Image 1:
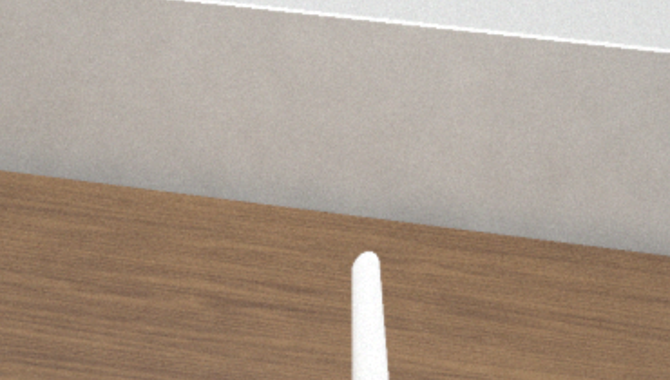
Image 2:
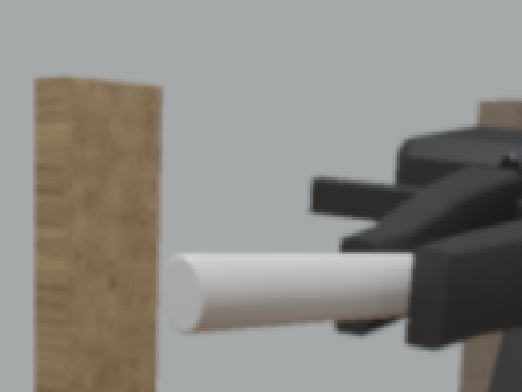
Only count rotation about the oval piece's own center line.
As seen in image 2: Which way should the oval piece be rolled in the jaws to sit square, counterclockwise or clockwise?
clockwise

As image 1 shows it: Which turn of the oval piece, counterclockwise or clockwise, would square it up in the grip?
counterclockwise

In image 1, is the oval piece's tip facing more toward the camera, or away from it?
away

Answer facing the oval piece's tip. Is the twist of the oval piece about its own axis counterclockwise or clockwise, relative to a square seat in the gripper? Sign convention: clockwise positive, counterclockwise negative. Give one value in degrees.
-16.0
